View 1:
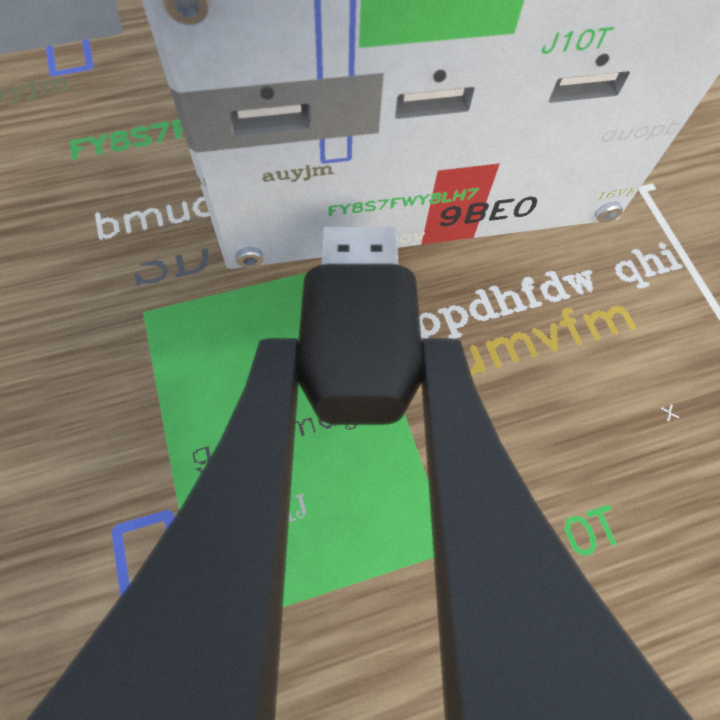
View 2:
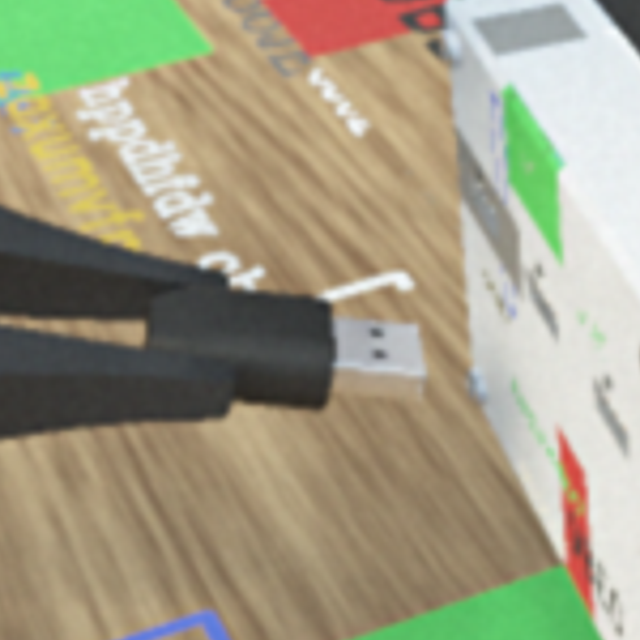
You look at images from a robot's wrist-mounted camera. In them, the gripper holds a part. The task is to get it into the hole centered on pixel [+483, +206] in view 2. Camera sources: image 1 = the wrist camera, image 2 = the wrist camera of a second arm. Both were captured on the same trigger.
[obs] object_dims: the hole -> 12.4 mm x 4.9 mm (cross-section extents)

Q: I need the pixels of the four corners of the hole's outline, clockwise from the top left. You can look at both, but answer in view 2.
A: [469, 169], [495, 213], [497, 244], [471, 200]
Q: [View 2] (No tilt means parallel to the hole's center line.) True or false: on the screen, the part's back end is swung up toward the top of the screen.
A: True
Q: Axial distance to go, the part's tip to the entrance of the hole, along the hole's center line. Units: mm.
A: 13.5 mm
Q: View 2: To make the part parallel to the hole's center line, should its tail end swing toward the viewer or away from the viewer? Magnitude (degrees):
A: 0°
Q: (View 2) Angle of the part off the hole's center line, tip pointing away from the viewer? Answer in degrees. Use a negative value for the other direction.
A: 0
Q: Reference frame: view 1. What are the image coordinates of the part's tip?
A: [359, 236]
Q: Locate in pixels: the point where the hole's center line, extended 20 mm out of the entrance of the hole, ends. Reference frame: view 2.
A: [338, 237]
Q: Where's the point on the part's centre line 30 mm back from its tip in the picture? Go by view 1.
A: [359, 378]
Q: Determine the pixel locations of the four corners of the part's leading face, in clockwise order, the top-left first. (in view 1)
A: [323, 225], [396, 225], [394, 247], [325, 247]
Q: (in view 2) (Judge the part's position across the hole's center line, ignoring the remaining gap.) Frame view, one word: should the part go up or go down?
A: up
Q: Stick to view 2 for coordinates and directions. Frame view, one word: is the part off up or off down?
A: down
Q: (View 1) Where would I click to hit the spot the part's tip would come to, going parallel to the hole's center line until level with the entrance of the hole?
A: [346, 174]
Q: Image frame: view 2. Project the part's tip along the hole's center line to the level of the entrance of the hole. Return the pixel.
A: [516, 340]
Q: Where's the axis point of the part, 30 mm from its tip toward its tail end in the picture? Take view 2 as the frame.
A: [189, 340]
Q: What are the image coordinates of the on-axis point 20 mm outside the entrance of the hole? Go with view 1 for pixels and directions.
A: [287, 225]
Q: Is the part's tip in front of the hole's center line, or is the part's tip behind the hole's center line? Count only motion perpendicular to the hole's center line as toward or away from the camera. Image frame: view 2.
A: in front
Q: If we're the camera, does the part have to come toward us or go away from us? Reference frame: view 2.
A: away from us
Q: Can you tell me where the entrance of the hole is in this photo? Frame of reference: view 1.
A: [270, 120]
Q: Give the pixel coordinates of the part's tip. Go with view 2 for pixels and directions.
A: [418, 363]
